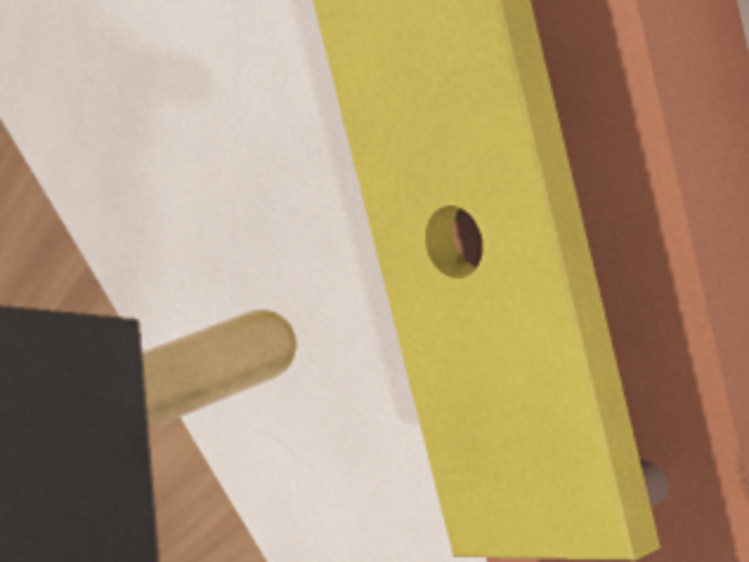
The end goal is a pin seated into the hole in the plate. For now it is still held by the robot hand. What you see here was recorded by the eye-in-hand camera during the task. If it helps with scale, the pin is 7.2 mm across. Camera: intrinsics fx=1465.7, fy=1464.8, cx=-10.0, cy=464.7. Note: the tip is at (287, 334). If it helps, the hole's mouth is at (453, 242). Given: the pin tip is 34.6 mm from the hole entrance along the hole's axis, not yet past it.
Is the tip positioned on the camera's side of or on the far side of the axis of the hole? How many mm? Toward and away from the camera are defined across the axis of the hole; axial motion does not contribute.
8.8 mm to the camera's side

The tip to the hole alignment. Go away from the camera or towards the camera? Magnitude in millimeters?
8.8 mm away

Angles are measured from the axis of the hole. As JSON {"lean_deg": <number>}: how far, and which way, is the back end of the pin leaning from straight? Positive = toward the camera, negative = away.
{"lean_deg": -4.6}

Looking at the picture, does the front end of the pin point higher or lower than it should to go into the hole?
higher

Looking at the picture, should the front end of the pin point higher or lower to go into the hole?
lower
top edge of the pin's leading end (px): (282, 318)
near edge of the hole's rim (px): (481, 233)
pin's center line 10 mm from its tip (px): (207, 366)
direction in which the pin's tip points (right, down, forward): [0.86, -0.34, 0.39]
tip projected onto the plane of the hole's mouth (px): (522, 257)
